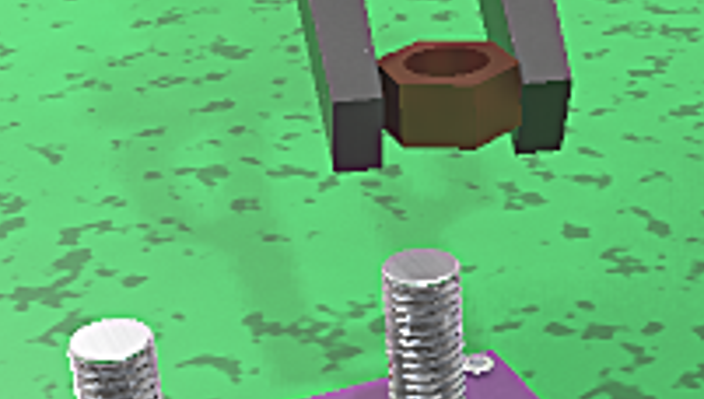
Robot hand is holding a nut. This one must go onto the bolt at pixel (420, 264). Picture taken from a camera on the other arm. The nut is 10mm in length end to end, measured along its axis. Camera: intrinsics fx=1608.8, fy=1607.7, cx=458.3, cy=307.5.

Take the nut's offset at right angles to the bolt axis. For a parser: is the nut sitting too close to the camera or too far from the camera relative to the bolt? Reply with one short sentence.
It is too far from the camera.

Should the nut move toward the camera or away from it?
toward

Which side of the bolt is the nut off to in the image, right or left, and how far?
Right, 5.4 mm

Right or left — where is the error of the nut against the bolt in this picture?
Right
